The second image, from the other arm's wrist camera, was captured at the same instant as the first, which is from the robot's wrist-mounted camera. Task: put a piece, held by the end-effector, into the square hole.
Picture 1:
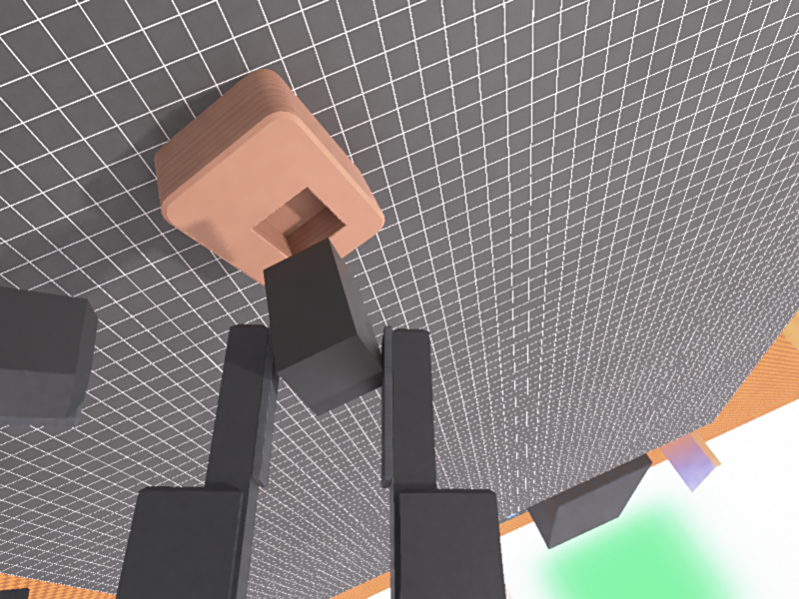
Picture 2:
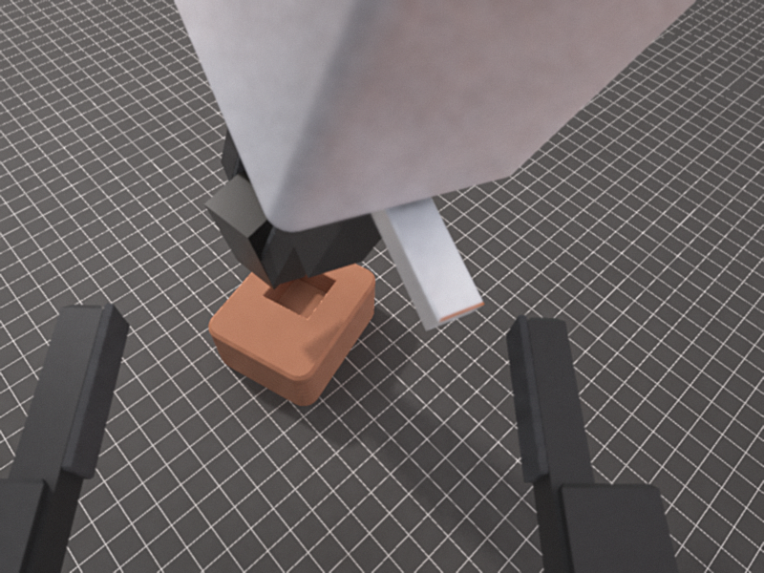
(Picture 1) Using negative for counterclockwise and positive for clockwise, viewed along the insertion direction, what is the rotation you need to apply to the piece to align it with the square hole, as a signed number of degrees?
-11°
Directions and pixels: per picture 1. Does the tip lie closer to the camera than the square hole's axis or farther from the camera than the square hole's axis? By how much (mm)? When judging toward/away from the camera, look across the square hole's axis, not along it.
closer, 9 mm
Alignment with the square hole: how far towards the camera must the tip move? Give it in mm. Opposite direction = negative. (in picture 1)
-9
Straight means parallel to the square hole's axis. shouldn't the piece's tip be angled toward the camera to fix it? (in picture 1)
yes
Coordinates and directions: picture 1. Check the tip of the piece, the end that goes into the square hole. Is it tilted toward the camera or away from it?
Away from it
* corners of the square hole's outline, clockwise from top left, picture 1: (251, 229), (307, 187), (345, 226), (295, 263)
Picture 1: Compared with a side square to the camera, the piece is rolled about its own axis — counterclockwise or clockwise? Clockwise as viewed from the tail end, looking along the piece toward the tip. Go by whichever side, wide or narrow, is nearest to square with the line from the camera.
counterclockwise
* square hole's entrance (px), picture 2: (300, 288)
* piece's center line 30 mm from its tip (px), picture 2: (252, 208)
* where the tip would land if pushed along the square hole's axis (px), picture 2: (283, 302)
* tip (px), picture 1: (312, 278)
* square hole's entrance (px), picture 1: (300, 227)
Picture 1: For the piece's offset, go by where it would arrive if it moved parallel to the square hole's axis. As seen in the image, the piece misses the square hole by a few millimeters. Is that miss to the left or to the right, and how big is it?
To the left, 2 mm
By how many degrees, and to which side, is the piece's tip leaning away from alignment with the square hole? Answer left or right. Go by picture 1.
4 degrees, right
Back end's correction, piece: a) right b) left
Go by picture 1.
a
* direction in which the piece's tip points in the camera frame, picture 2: [0.04, 0.43, 0.90]
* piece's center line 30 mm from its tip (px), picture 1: (332, 362)
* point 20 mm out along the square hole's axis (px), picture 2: (295, 257)
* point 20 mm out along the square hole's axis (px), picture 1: (317, 273)
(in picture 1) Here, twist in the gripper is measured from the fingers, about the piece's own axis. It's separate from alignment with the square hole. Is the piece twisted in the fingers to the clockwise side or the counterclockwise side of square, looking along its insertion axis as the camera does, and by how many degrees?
the counterclockwise side, 26 degrees
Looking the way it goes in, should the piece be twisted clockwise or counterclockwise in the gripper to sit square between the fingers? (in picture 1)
It should be twisted clockwise in the gripper.
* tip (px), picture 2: (274, 256)
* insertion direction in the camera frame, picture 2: [-0.04, 0.57, 0.82]
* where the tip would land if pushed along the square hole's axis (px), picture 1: (286, 208)
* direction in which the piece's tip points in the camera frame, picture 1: [-0.25, -0.65, 0.72]
